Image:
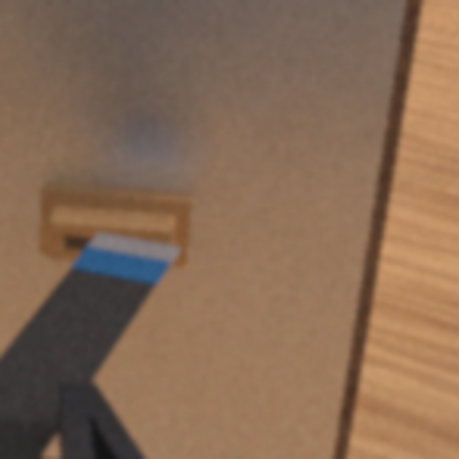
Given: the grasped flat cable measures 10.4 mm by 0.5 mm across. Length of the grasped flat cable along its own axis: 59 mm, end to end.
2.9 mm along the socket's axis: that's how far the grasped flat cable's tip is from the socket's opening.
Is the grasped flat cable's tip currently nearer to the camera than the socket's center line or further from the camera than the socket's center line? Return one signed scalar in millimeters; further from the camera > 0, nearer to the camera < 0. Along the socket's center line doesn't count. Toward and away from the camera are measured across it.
-2.9

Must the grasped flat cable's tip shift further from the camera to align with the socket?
Yes

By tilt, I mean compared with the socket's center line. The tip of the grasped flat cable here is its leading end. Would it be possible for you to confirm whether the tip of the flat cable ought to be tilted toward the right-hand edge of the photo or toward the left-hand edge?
It ought to be tilted toward the left-hand edge.

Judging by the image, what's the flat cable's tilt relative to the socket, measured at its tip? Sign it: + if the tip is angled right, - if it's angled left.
12°

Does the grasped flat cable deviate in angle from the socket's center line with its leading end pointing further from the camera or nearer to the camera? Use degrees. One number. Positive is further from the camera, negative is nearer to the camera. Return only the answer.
-2

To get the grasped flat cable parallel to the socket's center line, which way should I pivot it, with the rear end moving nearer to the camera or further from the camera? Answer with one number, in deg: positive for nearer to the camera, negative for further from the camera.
2
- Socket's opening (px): (109, 246)
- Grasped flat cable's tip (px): (138, 241)
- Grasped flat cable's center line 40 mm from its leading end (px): (16, 407)
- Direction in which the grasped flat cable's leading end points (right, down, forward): [0.38, -0.47, 0.80]
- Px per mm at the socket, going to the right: 8.0
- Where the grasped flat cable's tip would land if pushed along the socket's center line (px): (140, 231)
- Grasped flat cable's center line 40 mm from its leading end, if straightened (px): (100, 420)
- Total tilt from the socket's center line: 12°
